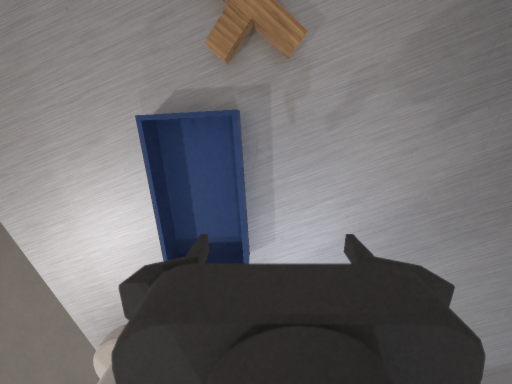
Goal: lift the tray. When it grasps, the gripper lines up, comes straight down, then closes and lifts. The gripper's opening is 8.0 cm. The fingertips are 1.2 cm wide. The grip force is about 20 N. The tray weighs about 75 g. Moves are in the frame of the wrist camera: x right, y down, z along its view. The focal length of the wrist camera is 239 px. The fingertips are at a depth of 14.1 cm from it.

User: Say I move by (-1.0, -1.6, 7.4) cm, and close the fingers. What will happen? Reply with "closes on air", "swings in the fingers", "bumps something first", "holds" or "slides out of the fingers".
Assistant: holds
